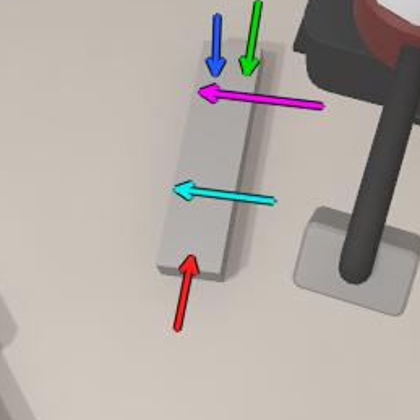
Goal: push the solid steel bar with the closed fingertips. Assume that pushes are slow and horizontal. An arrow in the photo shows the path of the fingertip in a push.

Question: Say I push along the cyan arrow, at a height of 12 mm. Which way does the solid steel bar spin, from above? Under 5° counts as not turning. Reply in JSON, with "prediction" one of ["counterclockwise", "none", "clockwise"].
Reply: {"prediction": "clockwise"}
